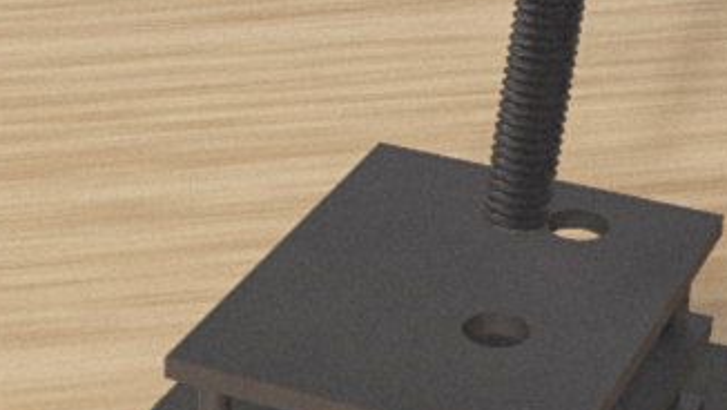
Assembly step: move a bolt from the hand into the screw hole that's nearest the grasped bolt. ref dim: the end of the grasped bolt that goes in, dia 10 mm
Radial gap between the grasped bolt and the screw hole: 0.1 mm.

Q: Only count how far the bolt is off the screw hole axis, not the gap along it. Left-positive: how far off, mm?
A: -1.7 mm
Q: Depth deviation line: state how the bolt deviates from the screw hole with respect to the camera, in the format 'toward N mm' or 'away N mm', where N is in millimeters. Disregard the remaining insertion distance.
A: toward 4.2 mm
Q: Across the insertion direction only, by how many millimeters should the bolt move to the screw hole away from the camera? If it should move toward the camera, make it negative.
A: +4.2 mm
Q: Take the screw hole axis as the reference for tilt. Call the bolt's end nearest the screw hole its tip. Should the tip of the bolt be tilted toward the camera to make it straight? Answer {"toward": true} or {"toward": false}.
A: {"toward": false}
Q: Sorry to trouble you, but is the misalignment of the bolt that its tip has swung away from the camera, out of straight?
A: No
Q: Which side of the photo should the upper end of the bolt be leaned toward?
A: The left.
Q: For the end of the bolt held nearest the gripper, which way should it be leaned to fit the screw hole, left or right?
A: left
